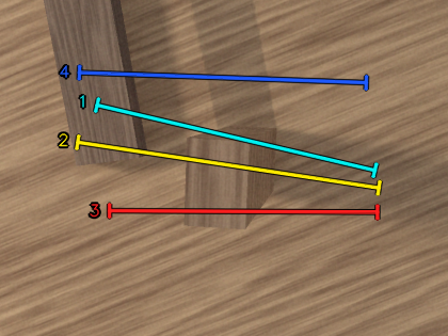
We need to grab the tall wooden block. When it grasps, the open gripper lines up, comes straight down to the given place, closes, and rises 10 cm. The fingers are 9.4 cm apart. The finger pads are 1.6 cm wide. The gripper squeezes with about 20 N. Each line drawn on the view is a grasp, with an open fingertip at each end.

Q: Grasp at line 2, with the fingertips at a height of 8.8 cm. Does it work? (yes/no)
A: yes
